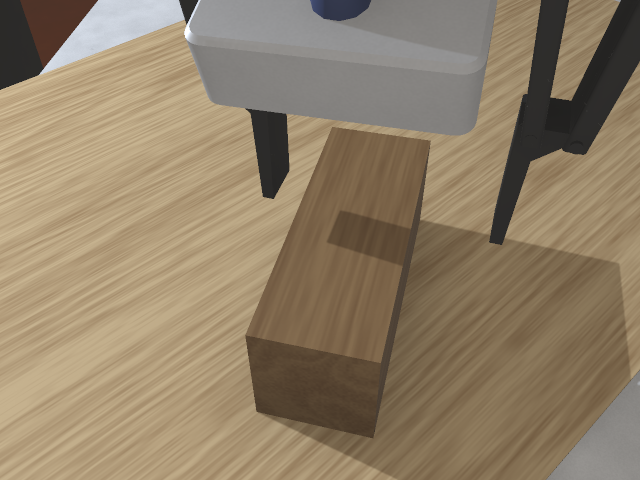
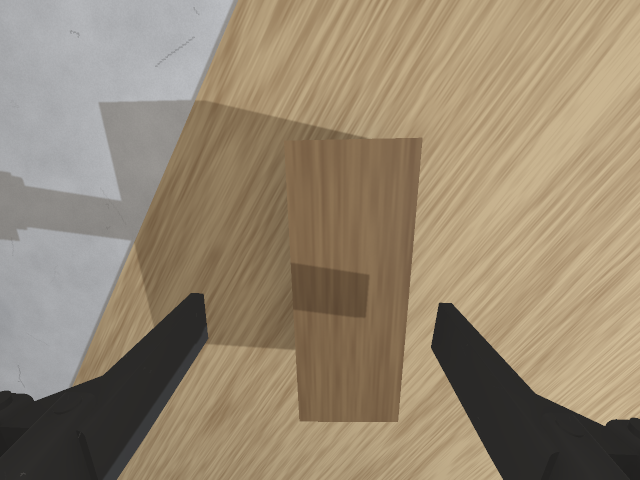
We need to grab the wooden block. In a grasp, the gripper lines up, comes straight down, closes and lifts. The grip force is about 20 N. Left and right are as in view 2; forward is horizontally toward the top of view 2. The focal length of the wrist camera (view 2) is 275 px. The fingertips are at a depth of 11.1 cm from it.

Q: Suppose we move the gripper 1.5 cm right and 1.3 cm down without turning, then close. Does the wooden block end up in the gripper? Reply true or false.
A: false
